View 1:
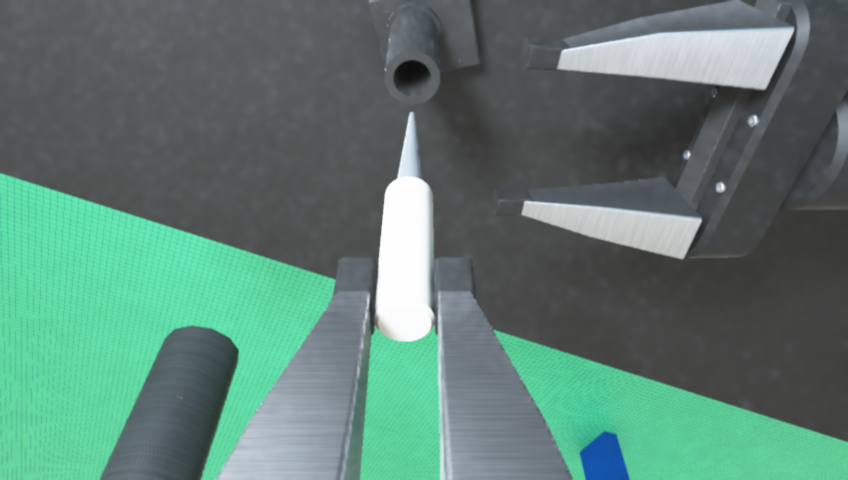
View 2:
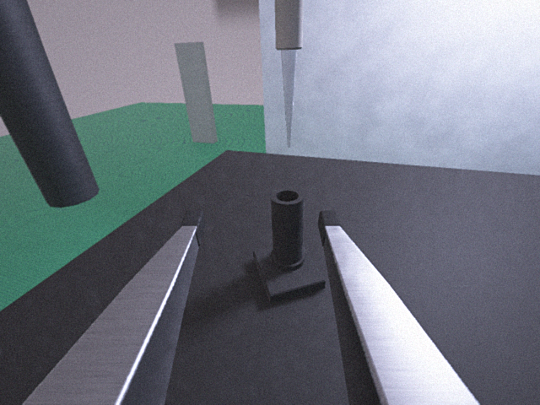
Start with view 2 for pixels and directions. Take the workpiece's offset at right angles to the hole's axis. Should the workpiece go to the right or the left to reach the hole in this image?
The left

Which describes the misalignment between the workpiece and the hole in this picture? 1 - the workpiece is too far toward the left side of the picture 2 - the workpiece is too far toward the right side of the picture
2

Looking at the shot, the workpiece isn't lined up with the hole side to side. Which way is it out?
Right
